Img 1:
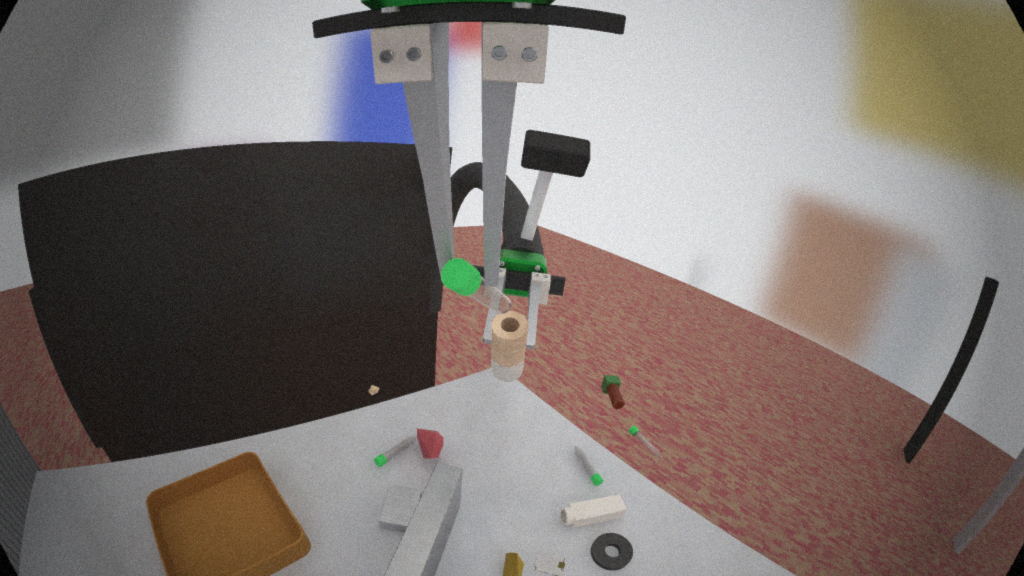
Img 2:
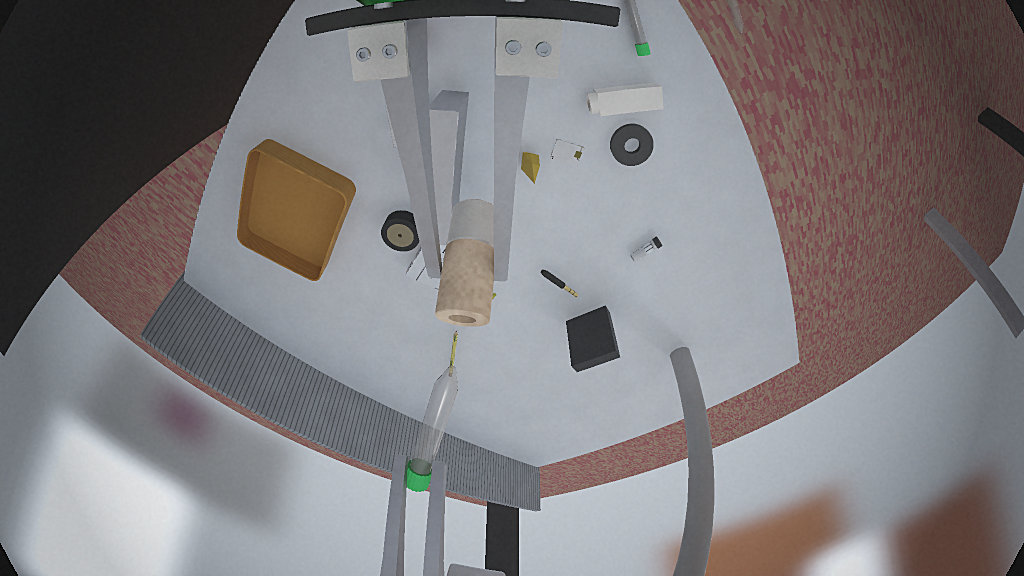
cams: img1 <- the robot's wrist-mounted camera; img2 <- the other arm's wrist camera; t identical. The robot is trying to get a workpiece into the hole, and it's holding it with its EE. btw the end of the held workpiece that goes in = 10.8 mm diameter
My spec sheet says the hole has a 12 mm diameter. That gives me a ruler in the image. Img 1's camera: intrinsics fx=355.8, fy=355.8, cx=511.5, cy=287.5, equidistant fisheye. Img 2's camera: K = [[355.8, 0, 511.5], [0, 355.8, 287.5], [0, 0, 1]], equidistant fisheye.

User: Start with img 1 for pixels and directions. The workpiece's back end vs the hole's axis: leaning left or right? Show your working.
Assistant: Tip at (507, 307)
50 mm back along its center line: (475, 286)
If it were straight, that would be at (510, 240)
The difference has a component of 31.5 px left
At about 2.11 px/mm, that's 31.5 / 2.11 = 14.9 mm
Its back end leans asin(14.9 / 50) = 17° that way, so its tip points right
Answer: left
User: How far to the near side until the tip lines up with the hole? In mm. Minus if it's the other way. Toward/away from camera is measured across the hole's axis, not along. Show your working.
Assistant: Img 1: tip at (507, 307), hole at (510, 324)
Img 2: tip at (452, 366), hole at (462, 319)
Let g be the gap along the axis, d the offset away from img 1's camera, and s the offset to the right in img 1
s ≈ -2.4 mm
In img 1 it looks 9.7 mm out along the axis: 0.62 g + 0.79 d + 0.01 s = 9.7
In img 2 it looks 20.7 mm out along the axis: 0.96 g - 0.27 d - 0.06 s = 20.7
Solving: g = 20.4 mm, d = -3.7 mm
Answer: -3.7
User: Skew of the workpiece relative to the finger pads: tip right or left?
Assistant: right
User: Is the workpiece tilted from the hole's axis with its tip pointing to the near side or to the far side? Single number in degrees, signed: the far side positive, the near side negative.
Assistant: 30
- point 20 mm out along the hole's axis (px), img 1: (511, 303)
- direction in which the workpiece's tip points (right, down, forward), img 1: [0.28, 0.25, 0.93]
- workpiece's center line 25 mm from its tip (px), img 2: (437, 413)
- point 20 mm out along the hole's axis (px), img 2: (456, 365)
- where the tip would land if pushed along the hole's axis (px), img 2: (458, 321)
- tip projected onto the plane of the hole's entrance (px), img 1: (505, 329)
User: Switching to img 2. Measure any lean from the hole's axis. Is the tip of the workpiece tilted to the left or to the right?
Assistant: The tip is tilted to the right.
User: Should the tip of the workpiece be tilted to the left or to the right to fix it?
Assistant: The tip should be tilted to the left.
